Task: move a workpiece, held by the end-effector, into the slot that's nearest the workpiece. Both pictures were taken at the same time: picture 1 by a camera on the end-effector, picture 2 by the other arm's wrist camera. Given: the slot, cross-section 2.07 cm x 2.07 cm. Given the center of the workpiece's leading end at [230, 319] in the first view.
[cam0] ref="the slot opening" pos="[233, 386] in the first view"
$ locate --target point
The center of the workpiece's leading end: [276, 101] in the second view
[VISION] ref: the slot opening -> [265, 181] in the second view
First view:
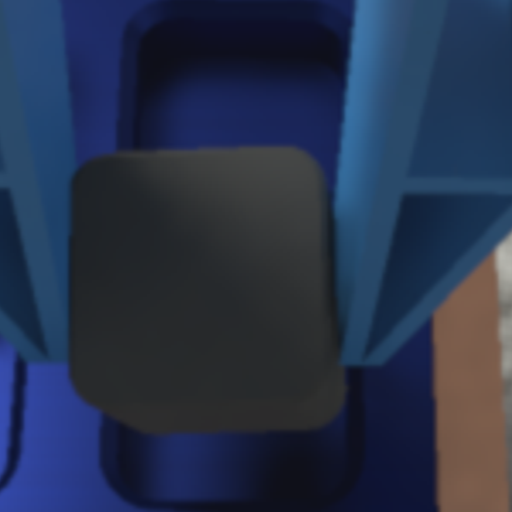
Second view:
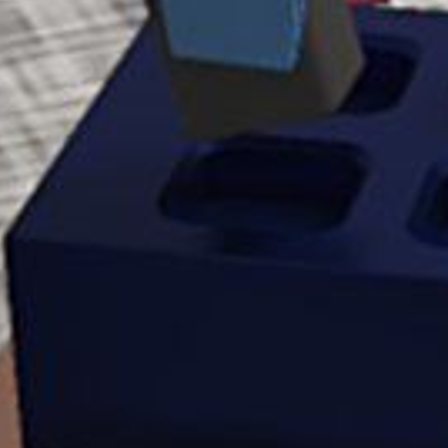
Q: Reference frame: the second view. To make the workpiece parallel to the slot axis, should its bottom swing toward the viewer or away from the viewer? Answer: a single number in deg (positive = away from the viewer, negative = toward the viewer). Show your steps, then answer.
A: If it were straight, the workpiece would be seen about 63° from end-on
It's seen about 73° from end-on
Its top leans 73 - 63 = 10° away from the viewer, so its bottom points toward the viewer
Answer: 10
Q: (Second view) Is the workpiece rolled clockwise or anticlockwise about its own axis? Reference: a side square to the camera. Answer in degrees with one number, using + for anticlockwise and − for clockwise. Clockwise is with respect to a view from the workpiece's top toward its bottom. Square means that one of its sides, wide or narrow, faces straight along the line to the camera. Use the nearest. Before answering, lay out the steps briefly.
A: Across its bottom, its midline runs from [205, 115] to [348, 87]
Square to the camera, that would run from [202, 124] to [350, 79]
So it's rolled about 19° clockwise
Answer: -19
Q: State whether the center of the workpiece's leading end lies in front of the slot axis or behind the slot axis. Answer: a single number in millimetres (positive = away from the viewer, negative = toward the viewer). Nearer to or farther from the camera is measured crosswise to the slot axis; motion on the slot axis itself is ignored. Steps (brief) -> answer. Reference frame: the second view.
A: The second view: bottom at [276, 101], slot at [265, 181]
The first view: bottom at [230, 319], slot at [233, 386]
Let g be the gap along the axis, d the offset away from the second view's camera, and s the offset to the right in the second view
s ≈ 1.6 mm
In the second view it looks 9.3 mm out along the axis: 0.88 g + 0.48 d = 9.3
In the first view it looks 0.1 mm across the axis (right is positive): -0.98 d - 0.2 s = 0.1
Solving: g = 10.8 mm, d = -0.4 mm
Answer: -0.4
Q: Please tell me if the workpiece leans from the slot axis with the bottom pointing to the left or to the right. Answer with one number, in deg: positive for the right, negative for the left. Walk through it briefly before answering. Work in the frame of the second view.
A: Bottom at [276, 101]
10 mm back along its center line: [253, 23]
If it were straight, that would be at [273, 24]
The difference has a component of 20.4 px to the left
At about 8.53 px/mm, that's 20.4 / 8.53 = 2.4 mm
Its top leans asin(2.4 / 10) = 14° that way, so its bottom points to the right
Answer: 14
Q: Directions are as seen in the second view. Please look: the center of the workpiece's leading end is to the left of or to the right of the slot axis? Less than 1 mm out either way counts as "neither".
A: right
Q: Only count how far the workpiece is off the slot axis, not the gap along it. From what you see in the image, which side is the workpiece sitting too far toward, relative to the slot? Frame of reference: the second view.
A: The right
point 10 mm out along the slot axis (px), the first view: [231, 341]
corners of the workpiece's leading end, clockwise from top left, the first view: [122, 218], [334, 210], [341, 423], [125, 430]
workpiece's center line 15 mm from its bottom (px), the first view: [207, 290]
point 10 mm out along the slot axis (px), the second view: [262, 107]
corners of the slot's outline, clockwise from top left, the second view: [206, 134], [368, 148], [329, 231], [159, 215]
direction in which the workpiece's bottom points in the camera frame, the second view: [0.28, 0.90, 0.34]
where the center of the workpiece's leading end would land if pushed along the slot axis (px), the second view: [279, 182]
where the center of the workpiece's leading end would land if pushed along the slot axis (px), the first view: [233, 369]
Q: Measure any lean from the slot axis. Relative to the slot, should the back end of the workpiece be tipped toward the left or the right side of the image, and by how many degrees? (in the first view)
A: Toward the right side, 6 degrees
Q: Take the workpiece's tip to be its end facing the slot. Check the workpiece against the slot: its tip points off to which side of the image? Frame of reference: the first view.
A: Right
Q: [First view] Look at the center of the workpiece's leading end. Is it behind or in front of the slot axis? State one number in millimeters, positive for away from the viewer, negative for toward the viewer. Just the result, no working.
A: 1.7
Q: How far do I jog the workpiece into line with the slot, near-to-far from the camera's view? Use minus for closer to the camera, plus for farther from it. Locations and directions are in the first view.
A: -1.7 mm
